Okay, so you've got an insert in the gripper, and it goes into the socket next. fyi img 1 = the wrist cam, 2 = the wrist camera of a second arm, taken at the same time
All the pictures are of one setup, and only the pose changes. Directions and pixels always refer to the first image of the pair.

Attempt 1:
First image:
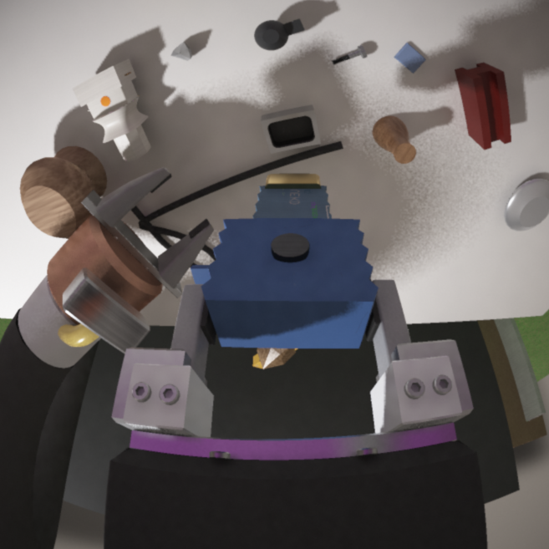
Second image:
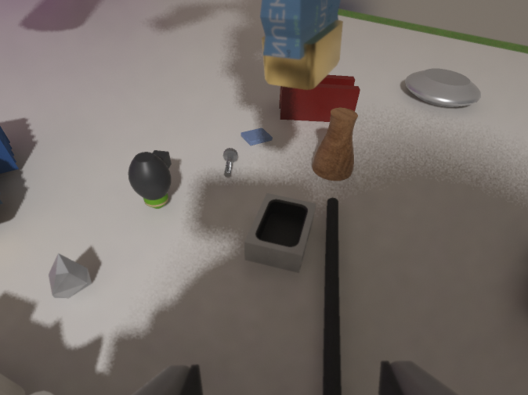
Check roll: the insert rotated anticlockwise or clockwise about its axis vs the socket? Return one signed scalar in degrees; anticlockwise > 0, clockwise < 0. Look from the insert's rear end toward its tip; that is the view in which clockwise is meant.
-12

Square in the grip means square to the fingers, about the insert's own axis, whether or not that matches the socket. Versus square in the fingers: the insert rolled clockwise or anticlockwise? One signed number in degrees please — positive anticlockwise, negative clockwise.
0

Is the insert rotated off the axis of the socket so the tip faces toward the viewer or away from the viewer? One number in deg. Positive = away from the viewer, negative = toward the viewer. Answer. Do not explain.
6

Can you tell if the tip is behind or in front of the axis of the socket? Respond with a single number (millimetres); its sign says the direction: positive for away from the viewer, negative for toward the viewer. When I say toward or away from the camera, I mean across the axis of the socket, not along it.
2

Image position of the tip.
(293, 187)

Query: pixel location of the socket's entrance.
(291, 132)

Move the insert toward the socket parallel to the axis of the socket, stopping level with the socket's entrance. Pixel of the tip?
(290, 135)

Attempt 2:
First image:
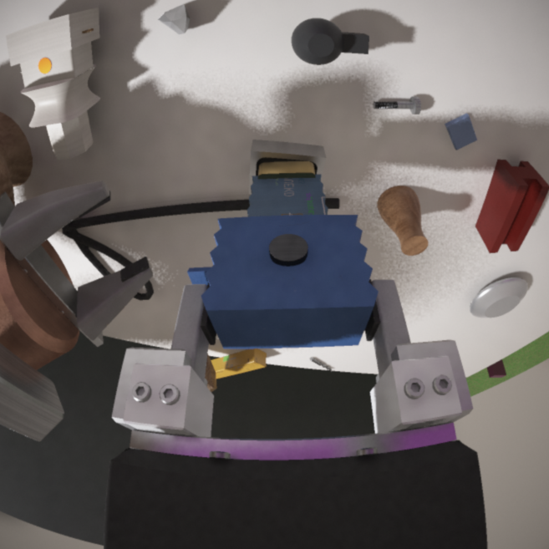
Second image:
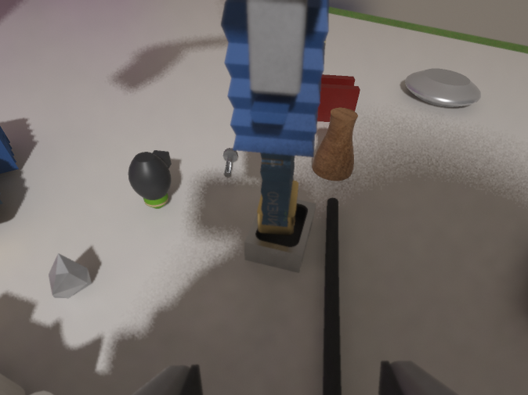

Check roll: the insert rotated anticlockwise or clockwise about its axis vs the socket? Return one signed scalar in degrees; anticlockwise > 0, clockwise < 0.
8

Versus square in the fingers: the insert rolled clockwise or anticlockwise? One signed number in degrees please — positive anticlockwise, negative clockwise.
0

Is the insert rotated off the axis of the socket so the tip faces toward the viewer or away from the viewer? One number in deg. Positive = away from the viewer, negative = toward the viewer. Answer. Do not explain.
2

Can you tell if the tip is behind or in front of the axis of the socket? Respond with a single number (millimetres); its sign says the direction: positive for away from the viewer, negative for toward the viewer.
-3

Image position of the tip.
(286, 174)

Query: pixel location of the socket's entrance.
(285, 176)

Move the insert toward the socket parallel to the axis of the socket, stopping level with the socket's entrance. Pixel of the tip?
(286, 172)

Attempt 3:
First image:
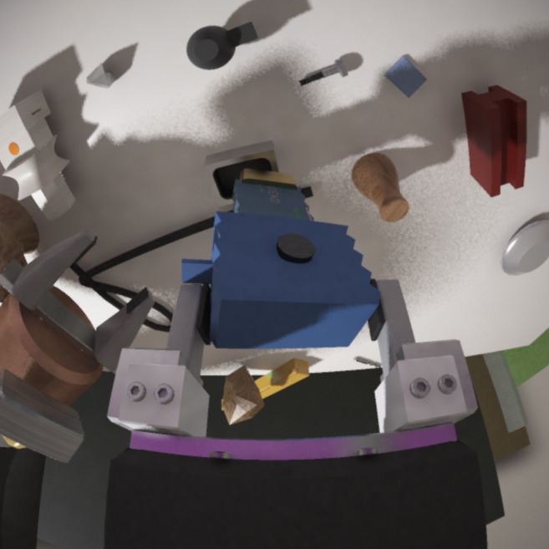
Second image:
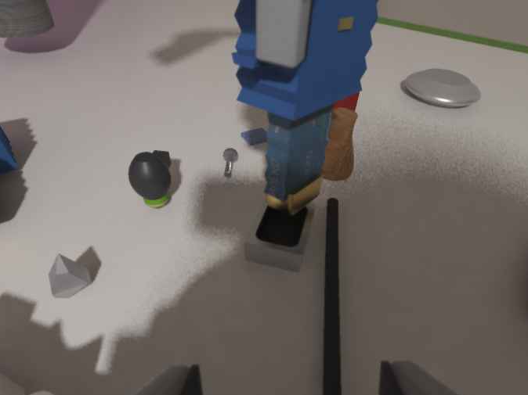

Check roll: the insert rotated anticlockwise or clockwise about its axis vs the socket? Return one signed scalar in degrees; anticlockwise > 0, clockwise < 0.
-24

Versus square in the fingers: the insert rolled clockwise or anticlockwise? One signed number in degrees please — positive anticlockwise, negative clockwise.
-15

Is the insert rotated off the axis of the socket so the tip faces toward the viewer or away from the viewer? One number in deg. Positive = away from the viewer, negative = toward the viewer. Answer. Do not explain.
3

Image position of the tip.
(265, 184)

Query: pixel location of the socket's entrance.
(244, 179)

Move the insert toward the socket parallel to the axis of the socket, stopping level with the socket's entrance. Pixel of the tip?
(264, 178)
